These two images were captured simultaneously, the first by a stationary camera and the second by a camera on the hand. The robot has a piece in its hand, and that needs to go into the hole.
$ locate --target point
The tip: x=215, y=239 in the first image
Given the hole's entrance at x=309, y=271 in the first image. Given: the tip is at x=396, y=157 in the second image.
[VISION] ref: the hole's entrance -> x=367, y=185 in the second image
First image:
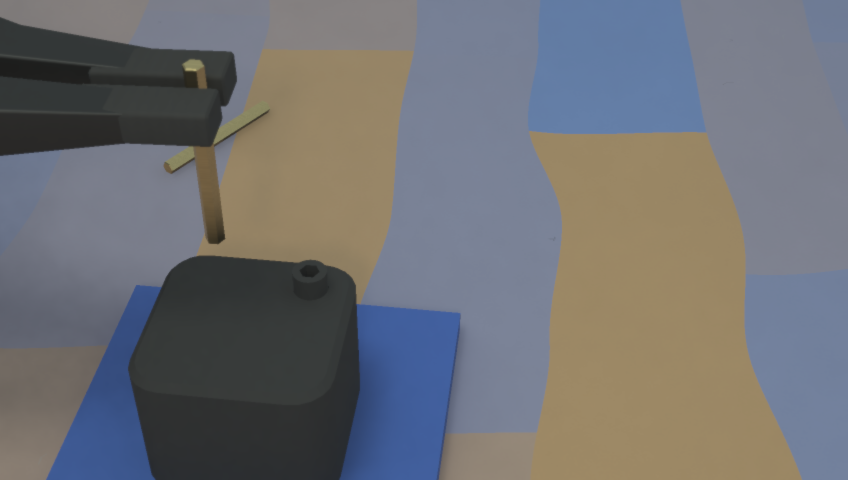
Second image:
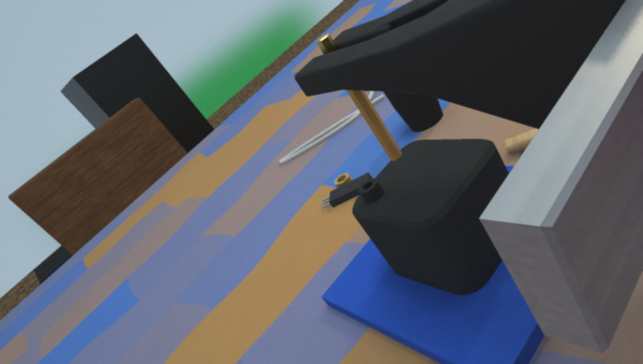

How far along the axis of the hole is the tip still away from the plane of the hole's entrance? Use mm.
10.5 mm
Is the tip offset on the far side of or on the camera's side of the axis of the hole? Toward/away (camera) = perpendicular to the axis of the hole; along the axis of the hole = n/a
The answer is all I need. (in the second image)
Camera's side
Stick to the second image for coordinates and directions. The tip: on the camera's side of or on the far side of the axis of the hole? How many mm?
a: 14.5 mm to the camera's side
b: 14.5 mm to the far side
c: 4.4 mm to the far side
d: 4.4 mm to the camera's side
a
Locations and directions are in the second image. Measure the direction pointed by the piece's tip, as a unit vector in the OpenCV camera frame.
[0.54, 0.74, 0.39]
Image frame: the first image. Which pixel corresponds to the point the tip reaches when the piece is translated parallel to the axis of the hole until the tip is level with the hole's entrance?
x=220, y=275
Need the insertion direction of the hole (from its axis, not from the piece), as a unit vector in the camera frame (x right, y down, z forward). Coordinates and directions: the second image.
[0.54, 0.74, 0.41]
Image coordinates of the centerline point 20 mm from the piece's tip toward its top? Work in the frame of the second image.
x=365, y=107
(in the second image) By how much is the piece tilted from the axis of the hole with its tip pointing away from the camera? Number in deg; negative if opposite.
-1
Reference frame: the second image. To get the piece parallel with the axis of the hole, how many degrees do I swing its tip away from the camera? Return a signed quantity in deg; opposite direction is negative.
1
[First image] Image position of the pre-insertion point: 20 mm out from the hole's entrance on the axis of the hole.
x=304, y=200
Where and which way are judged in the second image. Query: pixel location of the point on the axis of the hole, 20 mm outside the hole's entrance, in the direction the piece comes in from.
x=338, y=143
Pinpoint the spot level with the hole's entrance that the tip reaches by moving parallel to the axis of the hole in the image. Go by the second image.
x=411, y=181
